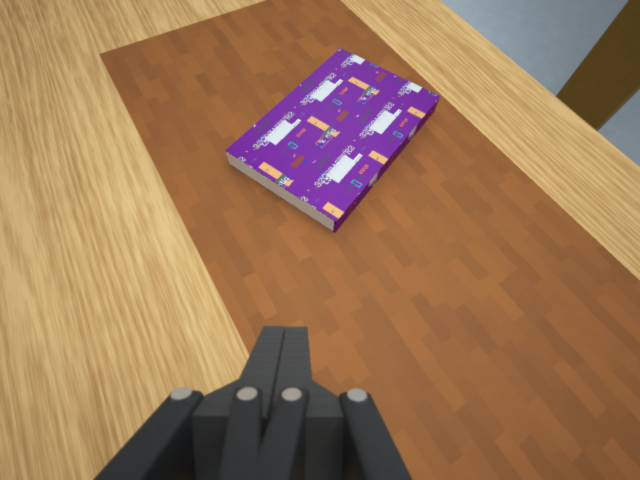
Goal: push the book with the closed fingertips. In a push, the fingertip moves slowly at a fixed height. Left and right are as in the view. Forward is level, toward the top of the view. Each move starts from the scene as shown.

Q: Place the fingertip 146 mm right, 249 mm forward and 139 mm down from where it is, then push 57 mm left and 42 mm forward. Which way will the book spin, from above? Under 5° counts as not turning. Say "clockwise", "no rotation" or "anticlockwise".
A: anticlockwise

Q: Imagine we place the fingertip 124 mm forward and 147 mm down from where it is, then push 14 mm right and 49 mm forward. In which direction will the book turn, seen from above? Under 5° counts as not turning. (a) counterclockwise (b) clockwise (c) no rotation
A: c

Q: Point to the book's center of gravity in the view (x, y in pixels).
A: (338, 129)
